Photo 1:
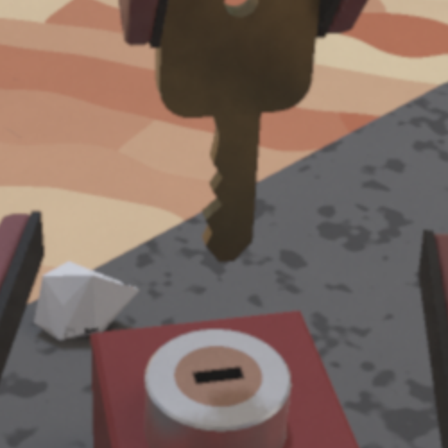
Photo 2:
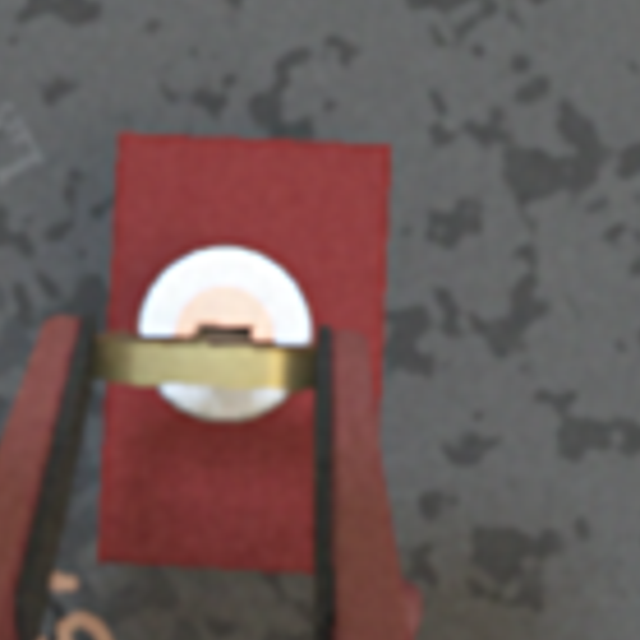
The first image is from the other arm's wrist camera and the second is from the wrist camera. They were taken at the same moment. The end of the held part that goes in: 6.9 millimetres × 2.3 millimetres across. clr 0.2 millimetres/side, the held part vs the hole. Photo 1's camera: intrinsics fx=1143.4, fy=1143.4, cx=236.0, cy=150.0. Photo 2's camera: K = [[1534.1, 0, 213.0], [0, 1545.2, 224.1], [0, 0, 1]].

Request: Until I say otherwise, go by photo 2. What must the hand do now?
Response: It's lined up and straight, so guide it straight in.
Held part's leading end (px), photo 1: (225, 257)
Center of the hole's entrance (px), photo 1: (218, 375)
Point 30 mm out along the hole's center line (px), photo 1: (228, 204)
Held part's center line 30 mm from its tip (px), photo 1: (235, 59)
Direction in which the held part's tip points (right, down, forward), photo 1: [-0.05, 0.85, 0.52]
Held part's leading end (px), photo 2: (219, 342)
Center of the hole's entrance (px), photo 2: (224, 334)
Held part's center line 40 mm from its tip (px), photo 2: (202, 364)
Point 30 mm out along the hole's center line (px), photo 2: (216, 346)
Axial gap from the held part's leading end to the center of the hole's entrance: 21.4 mm
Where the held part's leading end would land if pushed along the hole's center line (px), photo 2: (224, 334)
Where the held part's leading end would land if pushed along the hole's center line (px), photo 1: (218, 375)
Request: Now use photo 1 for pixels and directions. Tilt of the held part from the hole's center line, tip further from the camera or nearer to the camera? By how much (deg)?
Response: Further, 0.1°
